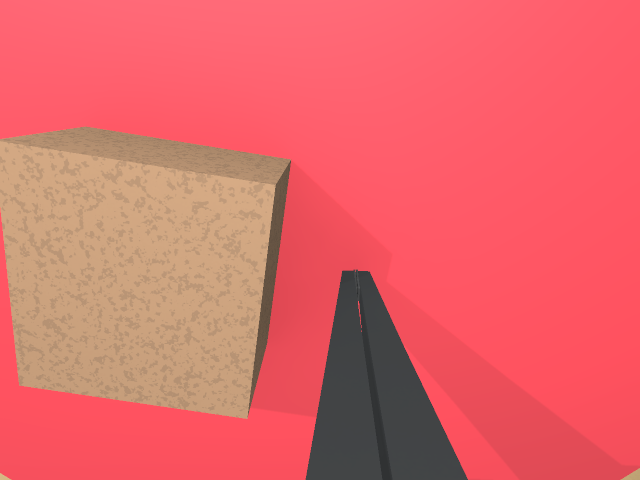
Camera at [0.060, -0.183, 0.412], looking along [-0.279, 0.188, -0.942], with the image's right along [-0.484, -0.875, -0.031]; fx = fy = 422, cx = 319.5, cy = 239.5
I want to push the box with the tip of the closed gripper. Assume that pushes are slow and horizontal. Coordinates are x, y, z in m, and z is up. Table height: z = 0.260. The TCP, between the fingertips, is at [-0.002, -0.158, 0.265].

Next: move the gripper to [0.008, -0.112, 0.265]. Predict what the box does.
It slides, and turns clockwise by about 15° (seen from above).

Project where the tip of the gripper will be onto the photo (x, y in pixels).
[238, 303]

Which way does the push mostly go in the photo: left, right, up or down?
left

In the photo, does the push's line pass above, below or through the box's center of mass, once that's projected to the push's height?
Below it

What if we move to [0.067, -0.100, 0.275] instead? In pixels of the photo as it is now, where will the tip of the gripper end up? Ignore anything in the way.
[107, 196]

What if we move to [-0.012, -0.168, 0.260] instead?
[388, 280]

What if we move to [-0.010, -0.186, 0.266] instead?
[432, 262]

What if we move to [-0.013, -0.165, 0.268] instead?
[383, 294]
